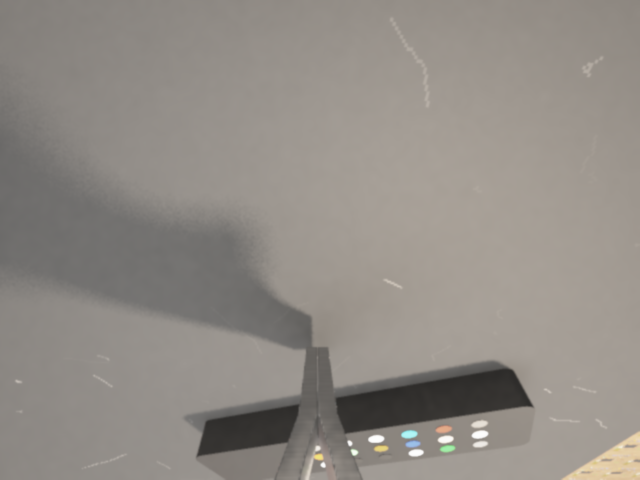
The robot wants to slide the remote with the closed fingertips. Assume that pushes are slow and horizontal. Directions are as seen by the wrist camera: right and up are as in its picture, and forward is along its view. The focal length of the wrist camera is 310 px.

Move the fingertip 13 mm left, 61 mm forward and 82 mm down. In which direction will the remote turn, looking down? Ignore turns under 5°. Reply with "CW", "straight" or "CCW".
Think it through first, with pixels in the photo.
The push goes from [317, 363] to [295, 461].
In the photo, it goes mostly down.
The center of mass is at [356, 432].
The push's line passes left of the center of mass.
Pushing down, left of the center of mass, turns it counterclockwise.
Answer: CCW

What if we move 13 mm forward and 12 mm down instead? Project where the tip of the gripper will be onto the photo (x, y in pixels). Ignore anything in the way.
[317, 378]

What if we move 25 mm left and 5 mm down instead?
[254, 375]
